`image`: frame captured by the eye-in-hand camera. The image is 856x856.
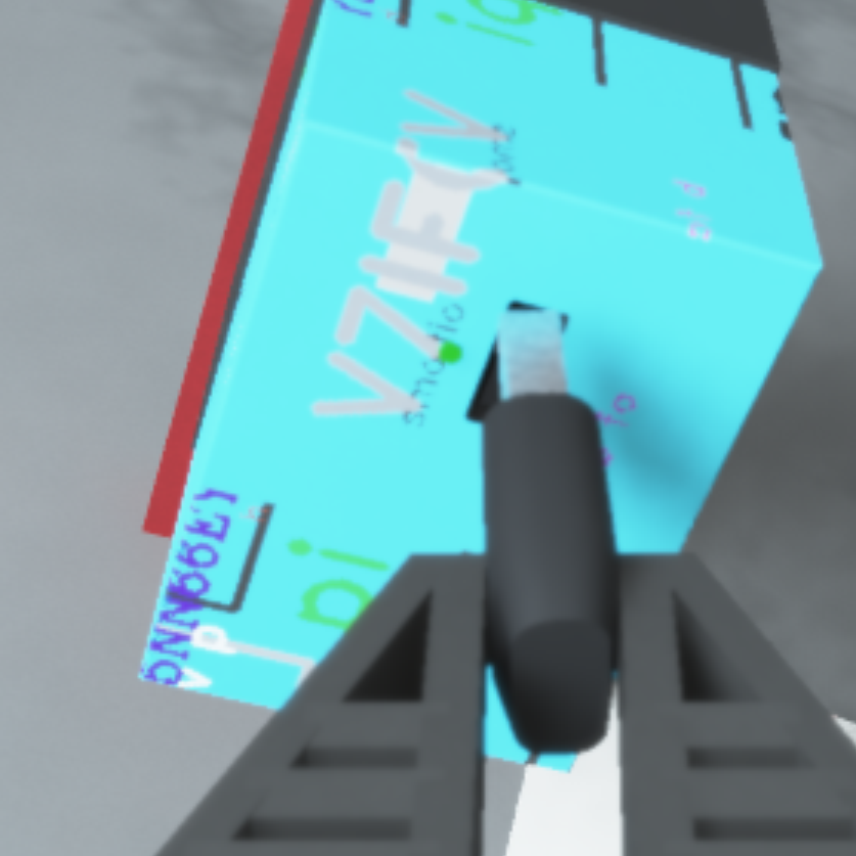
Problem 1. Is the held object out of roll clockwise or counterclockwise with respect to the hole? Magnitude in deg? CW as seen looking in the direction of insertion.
Counterclockwise, 19°

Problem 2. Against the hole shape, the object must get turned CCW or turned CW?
CW

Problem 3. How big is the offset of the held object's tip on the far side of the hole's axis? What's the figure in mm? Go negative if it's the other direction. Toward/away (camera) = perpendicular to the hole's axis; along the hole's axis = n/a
-3.3

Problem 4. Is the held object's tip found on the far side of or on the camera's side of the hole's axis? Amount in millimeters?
Camera's side, 3.3 mm

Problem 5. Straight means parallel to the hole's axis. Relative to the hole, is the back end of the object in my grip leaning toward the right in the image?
Yes

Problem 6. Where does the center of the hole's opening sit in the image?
(515, 368)

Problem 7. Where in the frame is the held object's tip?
(529, 373)

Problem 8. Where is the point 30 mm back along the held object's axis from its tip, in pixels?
(559, 671)

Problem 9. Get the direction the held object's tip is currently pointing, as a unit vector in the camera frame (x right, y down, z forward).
[-0.07, -0.57, 0.82]

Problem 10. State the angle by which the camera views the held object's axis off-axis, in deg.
38°

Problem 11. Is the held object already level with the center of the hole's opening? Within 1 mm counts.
No

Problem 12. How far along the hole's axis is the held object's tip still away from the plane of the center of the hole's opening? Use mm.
5.1 mm

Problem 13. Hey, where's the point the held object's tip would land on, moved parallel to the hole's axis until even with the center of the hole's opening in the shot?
(529, 334)

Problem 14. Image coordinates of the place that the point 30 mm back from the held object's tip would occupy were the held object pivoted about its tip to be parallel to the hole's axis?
(529, 666)

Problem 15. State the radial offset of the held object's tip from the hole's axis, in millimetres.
3.5 mm
